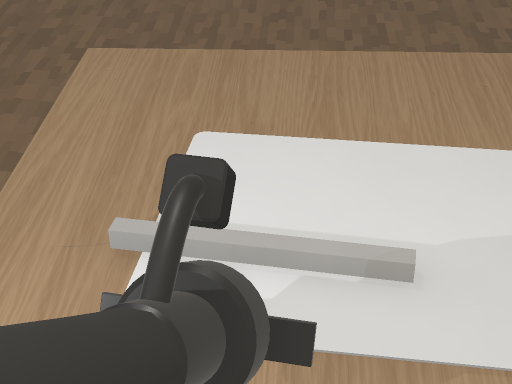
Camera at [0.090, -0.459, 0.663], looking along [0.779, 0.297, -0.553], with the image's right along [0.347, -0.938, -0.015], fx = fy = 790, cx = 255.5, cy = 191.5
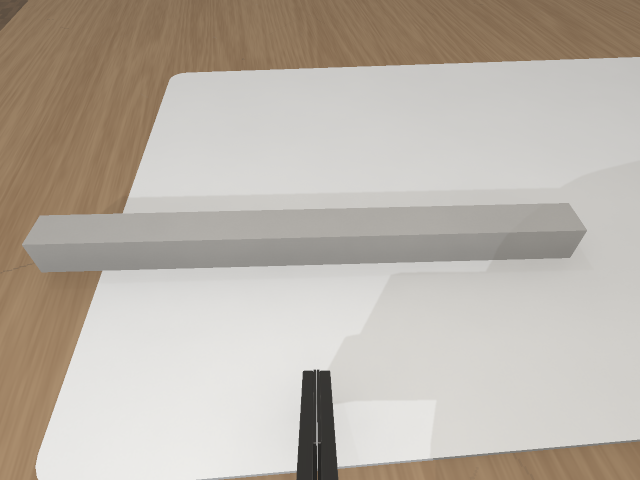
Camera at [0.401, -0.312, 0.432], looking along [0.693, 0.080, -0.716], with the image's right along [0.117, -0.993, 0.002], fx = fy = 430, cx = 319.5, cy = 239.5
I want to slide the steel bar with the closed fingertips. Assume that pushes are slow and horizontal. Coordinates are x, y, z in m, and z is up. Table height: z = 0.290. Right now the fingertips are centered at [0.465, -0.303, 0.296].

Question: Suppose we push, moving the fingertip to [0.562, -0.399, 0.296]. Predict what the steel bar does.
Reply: It slides, and turns counterclockwise by about 10° (seen from above).

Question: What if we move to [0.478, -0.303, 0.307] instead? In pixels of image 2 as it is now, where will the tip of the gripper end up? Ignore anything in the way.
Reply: [321, 337]

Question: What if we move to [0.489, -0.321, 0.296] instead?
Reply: [373, 330]
